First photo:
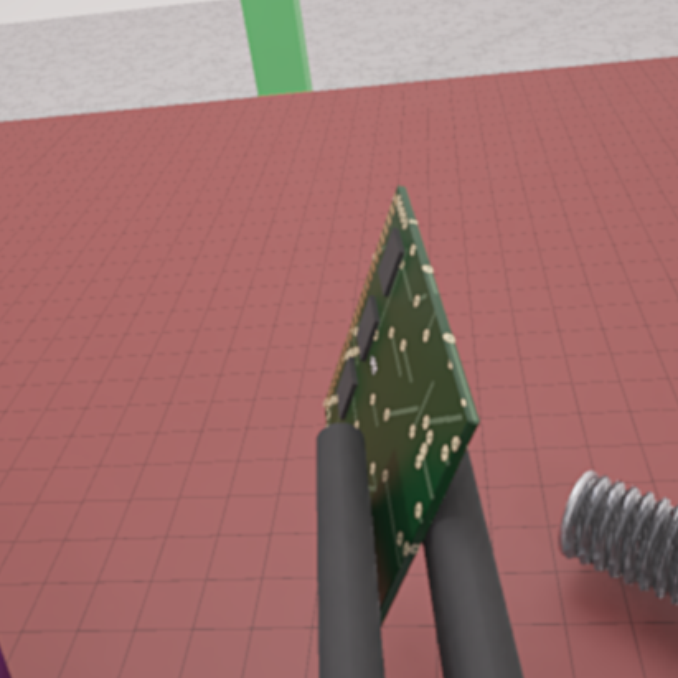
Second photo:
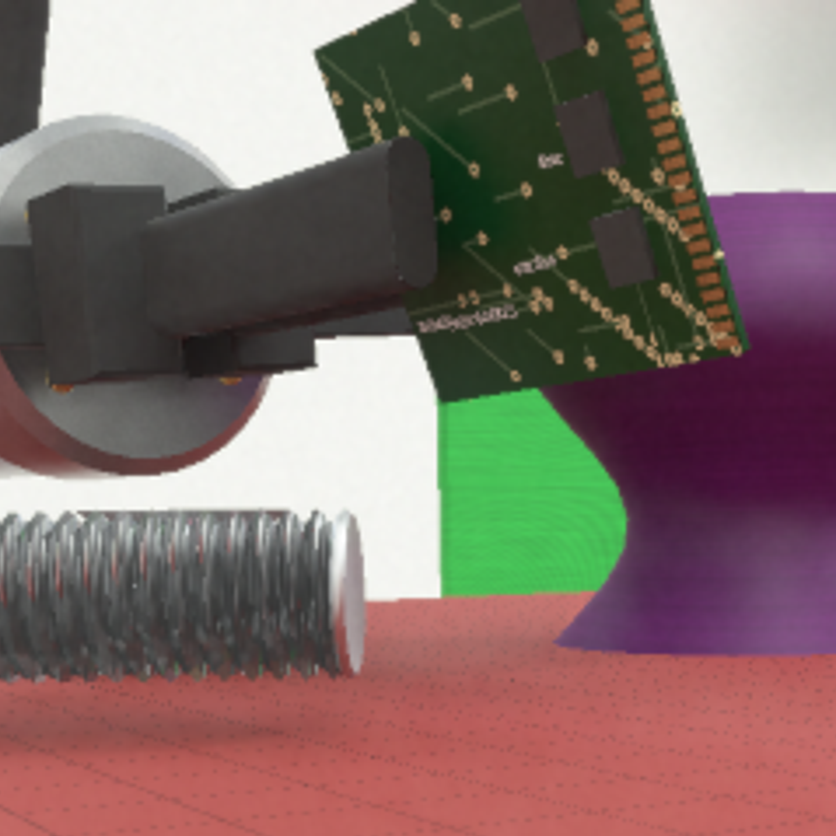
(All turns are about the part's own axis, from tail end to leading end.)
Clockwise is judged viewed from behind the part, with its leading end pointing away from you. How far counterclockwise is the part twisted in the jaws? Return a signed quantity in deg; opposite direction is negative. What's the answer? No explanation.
-18.1
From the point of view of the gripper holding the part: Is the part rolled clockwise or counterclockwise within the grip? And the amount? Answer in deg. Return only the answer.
18.1° clockwise
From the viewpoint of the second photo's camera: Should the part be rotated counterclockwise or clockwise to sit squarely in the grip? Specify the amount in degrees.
18.1° clockwise
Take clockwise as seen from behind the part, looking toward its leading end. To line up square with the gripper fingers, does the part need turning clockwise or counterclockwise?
counterclockwise
